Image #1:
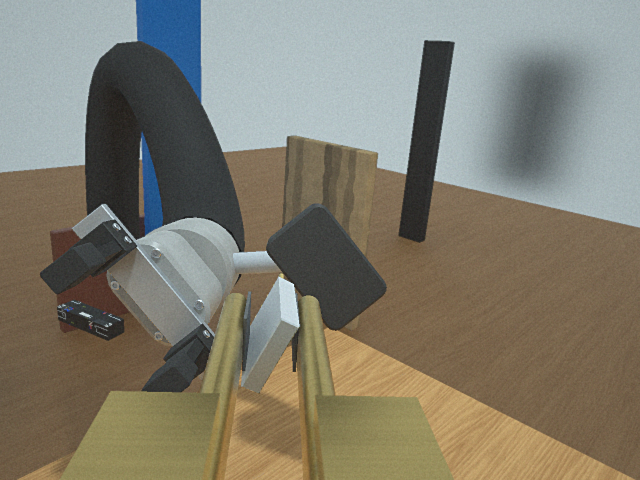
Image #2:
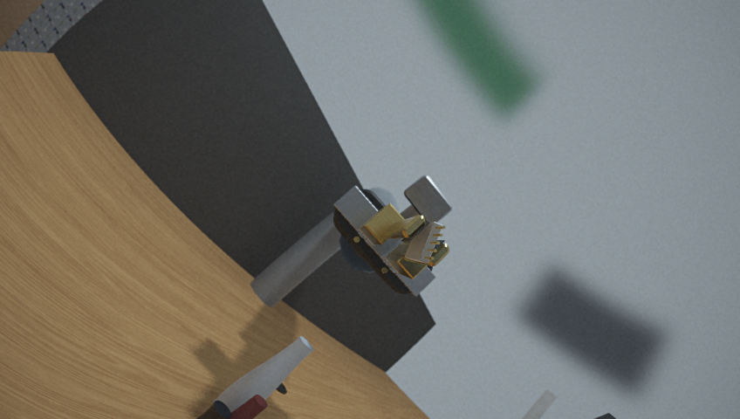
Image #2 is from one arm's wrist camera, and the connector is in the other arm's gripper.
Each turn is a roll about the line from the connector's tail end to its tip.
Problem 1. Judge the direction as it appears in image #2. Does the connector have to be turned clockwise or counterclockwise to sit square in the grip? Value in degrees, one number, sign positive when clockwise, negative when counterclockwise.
26
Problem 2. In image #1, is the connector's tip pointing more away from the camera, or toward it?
Away
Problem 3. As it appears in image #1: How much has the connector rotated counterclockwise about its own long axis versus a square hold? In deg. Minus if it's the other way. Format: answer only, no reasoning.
-26
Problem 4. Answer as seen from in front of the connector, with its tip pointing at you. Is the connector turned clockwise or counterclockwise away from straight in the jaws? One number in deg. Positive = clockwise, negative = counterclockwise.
-26
